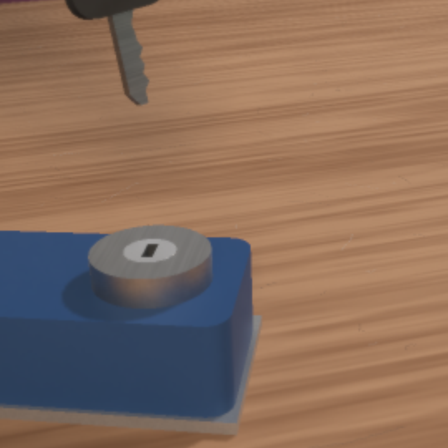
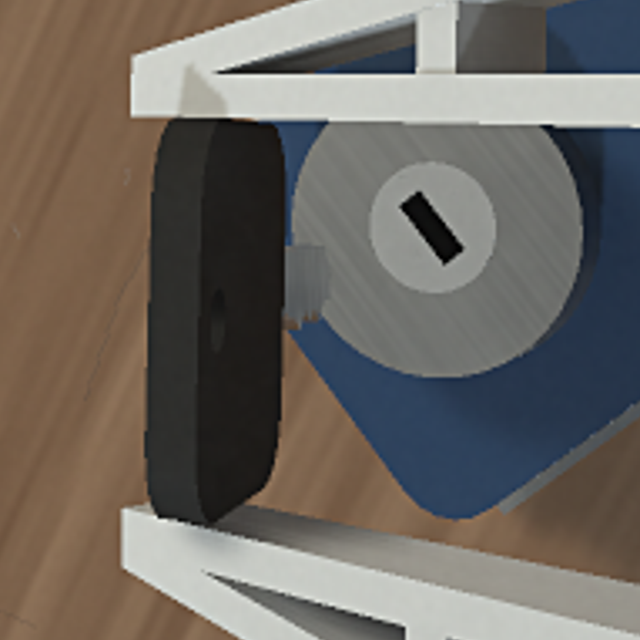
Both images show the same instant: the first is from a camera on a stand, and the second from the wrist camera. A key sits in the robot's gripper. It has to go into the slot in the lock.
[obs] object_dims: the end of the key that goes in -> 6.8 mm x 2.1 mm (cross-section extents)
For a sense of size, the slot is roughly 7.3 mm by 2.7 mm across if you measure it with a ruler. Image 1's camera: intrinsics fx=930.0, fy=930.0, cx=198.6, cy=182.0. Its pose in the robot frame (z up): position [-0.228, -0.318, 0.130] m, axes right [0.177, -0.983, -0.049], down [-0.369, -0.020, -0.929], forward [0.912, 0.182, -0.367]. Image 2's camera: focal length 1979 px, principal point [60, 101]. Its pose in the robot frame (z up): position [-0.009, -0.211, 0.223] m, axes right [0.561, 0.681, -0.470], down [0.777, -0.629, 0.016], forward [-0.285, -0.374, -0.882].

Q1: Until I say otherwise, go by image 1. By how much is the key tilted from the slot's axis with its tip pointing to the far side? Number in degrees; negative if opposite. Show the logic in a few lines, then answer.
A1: Tip at [142, 104]
20 mm back along its center line: [122, 16]
If it were straight, that would be at [135, 16]
The difference has a component of 1.9 px to the far side
At about 0.89 px/mm, that's 1.9 / 0.89 = 2.1 mm
Its rear end leans asin(2.1 / 20) = 6° that way, so its tip points to the near side
Final answer: -6
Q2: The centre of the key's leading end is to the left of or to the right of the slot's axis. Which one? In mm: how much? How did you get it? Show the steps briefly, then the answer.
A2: Tip at [142, 104], slot at [149, 250]
Gap along the axis ≈ 35.6 mm
Pushed straight in, it lands at [152, 245]
Its miss has a component of 3.4 px right
Scale that way ≈ 4.17 px/mm
Offset = 3.4 / 4.17 = 0.8 mm
Final answer: 0.8 mm right
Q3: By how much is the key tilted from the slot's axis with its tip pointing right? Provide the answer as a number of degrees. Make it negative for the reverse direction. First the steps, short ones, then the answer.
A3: Tip at [142, 104]
20 mm back along its center line: [122, 16]
If it were straight, that would be at [135, 16]
The difference has a component of 13.1 px left
At about 4.55 px/mm, that's 13.1 / 4.55 = 2.9 mm
Its rear end leans asin(2.9 / 20) = 8° that way, so its tip points right
Final answer: 8
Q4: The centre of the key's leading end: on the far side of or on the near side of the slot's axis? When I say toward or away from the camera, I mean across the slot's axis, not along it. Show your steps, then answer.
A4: Image 1: tip at [142, 104], slot at [149, 250]
Image 2: tip at [317, 285], slot at [431, 227]
Let g be the gap along the axis, d the offset away from image 1's camera, and s the offset to the right in image 1
s ≈ 0.8 mm
In image 1 it looks 33.2 mm out along the axis: 0.9 g + 0.43 d = 33.2
In image 2 it looks 2.4 mm across the axis (down is positive): 0.77 d + 0.63 s = 2.4
Solving: g = 35.7 mm, d = 2.5 mm
Final answer: far side
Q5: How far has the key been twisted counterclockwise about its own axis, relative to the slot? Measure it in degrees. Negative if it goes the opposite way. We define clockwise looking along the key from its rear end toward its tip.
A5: -40
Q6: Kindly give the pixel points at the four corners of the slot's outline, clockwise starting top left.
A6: [147, 243], [158, 244], [152, 257], [140, 257]
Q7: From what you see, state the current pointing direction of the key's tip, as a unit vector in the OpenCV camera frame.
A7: [0.20, 0.94, 0.27]
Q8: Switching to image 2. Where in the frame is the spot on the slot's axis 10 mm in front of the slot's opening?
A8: [399, 235]
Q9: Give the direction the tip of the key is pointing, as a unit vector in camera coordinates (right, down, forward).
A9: [0.31, 0.04, 0.95]
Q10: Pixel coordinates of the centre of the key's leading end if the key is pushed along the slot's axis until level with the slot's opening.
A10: [447, 249]
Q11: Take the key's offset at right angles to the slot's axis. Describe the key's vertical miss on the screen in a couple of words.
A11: Too far down
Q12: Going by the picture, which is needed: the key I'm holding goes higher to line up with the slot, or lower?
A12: higher
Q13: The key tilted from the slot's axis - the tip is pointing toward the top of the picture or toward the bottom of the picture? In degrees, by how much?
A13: 0°
